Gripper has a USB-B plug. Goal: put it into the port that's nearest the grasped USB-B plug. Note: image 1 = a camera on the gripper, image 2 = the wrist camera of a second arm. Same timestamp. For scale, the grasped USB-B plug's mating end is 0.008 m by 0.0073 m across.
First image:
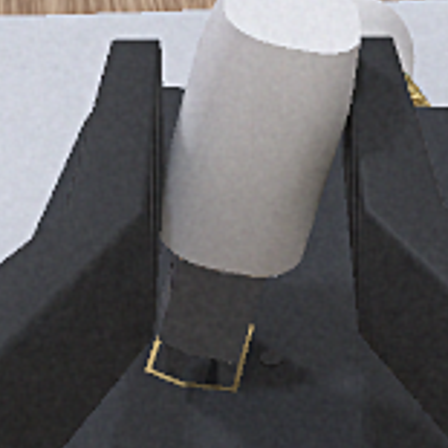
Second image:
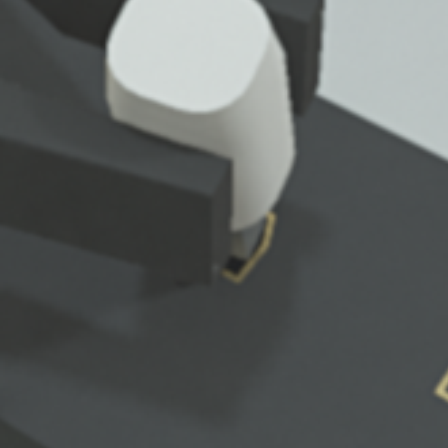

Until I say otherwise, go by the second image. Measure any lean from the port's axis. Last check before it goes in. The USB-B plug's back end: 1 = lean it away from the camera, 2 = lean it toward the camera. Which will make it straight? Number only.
1
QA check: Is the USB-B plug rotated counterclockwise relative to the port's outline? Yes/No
Yes
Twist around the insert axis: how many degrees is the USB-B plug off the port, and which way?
9.7°, counterclockwise
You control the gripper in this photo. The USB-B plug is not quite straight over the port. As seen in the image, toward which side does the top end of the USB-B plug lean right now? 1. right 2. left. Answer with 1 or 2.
2
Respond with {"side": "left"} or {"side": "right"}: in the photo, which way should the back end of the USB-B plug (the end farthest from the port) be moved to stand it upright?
{"side": "right"}
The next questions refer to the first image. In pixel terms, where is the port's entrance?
[198, 353]
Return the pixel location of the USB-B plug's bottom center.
[198, 329]
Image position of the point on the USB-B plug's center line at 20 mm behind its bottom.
[249, 155]
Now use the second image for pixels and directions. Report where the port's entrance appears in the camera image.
[222, 230]
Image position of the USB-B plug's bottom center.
[224, 213]
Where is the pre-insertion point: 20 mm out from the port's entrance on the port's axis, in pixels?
[224, 97]
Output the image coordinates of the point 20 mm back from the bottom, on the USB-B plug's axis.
[205, 122]
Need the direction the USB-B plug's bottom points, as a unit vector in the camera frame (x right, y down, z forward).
[0.10, 0.44, 0.89]
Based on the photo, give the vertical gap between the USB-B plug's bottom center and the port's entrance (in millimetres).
2.8
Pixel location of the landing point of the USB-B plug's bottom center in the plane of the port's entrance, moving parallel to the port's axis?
[224, 230]
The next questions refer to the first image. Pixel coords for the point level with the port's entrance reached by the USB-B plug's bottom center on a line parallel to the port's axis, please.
[199, 352]
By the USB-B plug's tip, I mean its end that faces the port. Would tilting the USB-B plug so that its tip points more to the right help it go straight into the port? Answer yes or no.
yes
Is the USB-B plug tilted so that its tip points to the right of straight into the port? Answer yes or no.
no
